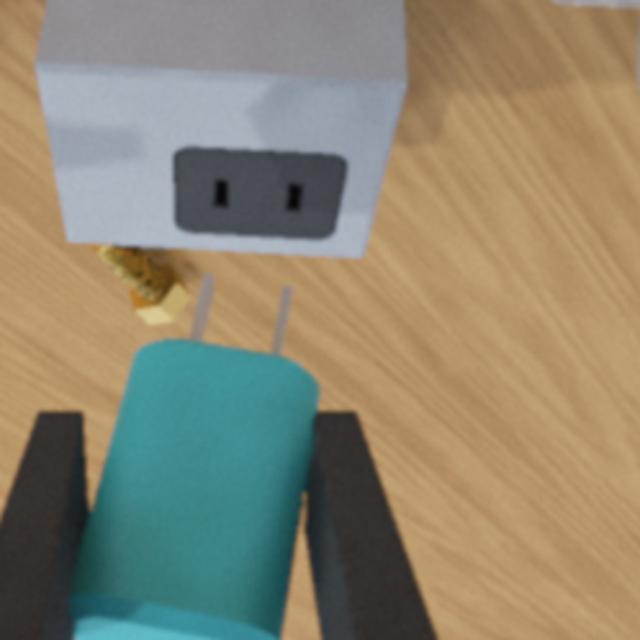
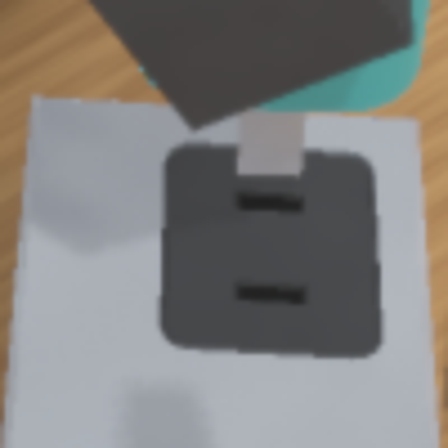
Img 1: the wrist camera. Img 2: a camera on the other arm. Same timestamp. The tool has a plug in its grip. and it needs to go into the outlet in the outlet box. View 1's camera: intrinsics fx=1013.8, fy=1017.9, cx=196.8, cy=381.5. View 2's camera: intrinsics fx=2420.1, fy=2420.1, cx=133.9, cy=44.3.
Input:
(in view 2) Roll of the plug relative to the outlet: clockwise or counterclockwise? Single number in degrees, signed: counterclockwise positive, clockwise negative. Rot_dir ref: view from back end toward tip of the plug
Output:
0

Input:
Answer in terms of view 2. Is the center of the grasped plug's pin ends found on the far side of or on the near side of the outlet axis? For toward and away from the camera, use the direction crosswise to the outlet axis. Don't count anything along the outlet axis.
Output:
Near side

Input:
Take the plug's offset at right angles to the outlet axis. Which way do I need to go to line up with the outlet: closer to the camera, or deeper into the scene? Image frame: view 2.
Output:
Deeper into the scene.

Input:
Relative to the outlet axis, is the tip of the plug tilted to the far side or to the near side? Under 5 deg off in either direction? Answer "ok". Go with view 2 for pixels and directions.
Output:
Far side

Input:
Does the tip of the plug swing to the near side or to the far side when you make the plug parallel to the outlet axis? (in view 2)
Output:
Near side

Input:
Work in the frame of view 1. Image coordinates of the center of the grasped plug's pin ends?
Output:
(247, 290)

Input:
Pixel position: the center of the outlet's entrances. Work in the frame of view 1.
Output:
(257, 196)

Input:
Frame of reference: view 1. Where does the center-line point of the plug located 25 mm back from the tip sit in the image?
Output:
(219, 423)

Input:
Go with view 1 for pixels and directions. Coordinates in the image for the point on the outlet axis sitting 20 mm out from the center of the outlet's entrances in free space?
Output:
(252, 292)

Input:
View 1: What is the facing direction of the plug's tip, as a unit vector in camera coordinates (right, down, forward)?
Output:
[0.20, -0.83, 0.52]

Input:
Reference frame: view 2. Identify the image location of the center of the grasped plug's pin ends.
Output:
(269, 119)

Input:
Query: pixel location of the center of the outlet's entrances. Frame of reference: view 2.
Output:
(270, 246)

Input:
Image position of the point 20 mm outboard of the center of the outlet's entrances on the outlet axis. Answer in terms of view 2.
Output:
(288, 120)

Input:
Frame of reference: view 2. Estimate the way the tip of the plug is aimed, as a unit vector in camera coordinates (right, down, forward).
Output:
[0.00, 0.60, 0.80]

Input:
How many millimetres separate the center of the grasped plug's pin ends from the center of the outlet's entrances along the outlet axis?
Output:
21 mm

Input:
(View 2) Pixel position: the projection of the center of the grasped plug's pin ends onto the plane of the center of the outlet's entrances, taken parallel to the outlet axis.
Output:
(251, 251)

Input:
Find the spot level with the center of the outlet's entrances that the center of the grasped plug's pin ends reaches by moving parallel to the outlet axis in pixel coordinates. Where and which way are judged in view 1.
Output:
(253, 188)
